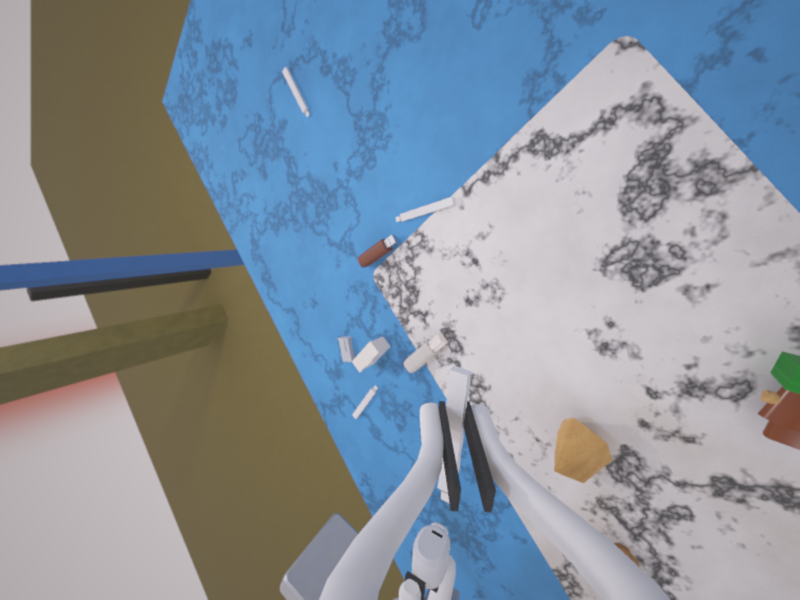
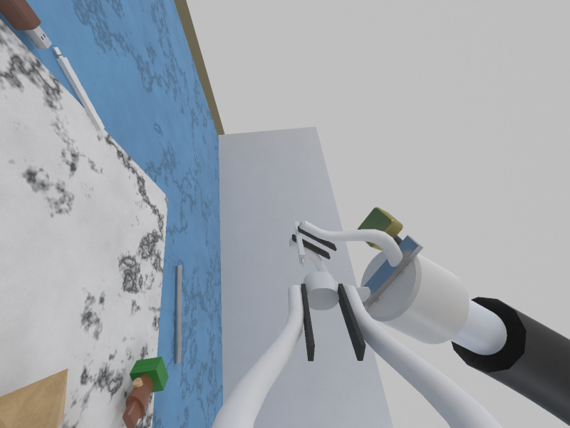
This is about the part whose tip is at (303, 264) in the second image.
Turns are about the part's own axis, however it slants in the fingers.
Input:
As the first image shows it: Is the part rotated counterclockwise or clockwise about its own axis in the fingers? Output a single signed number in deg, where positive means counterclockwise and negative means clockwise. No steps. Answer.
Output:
-31

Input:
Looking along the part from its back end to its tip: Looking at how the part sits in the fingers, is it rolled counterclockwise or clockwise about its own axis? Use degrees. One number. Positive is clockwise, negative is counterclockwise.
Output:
+31

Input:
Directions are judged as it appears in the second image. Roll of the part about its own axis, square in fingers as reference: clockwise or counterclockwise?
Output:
counterclockwise
